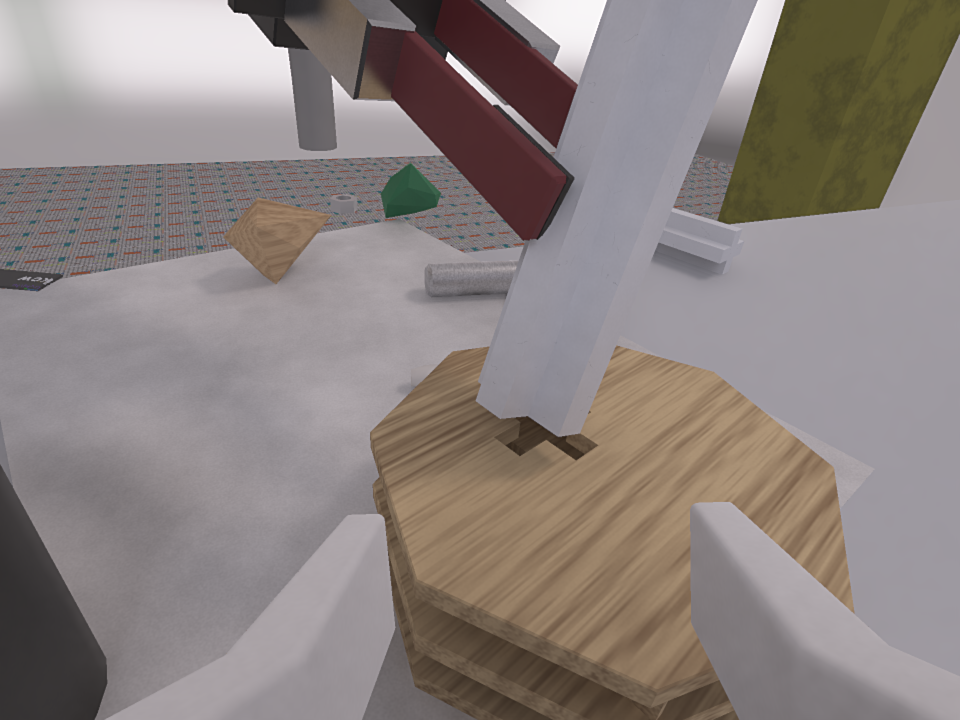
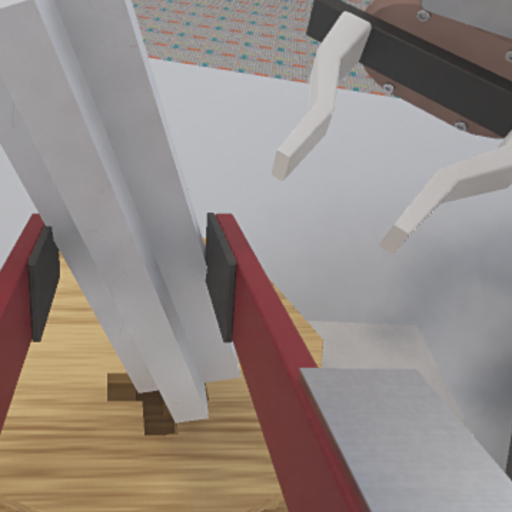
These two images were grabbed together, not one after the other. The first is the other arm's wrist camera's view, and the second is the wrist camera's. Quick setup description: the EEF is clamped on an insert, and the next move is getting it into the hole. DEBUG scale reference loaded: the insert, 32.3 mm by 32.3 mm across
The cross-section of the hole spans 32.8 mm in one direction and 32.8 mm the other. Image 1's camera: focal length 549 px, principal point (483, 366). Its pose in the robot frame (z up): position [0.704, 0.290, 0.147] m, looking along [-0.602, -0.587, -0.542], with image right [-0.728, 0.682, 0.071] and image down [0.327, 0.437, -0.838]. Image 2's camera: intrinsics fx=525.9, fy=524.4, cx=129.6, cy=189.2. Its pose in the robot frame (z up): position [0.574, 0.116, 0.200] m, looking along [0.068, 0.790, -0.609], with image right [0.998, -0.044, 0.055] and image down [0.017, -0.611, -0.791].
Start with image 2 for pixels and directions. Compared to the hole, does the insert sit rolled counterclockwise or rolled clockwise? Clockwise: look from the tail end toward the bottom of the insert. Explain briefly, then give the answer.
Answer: Across its bottom, its midline runs from (138, 378) to (238, 362)
Matched to the hole, that would run from (138, 381) to (237, 360)
So it's rolled about 3° clockwise
Answer: clockwise
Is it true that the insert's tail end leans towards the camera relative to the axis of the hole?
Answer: yes
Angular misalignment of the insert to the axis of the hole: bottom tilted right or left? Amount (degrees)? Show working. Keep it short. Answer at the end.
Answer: Bottom at (187, 370)
50 mm back along its center line: (144, 268)
If it were straight, that would be at (211, 258)
The difference has a component of 63.6 px left
At about 3.9 px/mm, that's 63.6 / 3.9 = 16.3 mm
Its tail end leans asin(16.3 / 50) = 19° that way, so its bottom points right
Answer: right, 19°
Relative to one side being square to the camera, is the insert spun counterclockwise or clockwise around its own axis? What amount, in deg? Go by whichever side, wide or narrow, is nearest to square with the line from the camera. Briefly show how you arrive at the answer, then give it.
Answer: Across its bottom, its midline runs from (138, 378) to (238, 362)
Square to the camera, that would run from (140, 391) to (234, 350)
So it's rolled about 16° clockwise
Answer: clockwise, 16°
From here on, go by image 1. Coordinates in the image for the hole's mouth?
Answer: (544, 424)
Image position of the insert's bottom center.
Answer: (526, 406)
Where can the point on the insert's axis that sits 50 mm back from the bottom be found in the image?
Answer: (590, 234)
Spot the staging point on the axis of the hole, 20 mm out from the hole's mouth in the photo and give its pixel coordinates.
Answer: (553, 368)
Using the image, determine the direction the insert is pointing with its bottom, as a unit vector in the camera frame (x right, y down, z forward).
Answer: [-0.31, 0.91, 0.29]
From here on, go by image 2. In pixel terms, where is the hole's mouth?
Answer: (157, 386)
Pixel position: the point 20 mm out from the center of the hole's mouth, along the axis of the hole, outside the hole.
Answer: (162, 349)
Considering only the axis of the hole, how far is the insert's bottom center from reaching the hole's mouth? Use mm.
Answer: 10.1 mm
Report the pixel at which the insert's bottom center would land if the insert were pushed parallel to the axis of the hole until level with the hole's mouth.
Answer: (183, 388)
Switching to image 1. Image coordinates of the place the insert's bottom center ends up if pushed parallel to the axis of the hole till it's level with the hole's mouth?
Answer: (522, 434)
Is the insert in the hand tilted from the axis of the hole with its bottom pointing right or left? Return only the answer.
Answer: left
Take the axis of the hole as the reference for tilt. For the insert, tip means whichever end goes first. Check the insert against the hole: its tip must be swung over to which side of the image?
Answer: Right
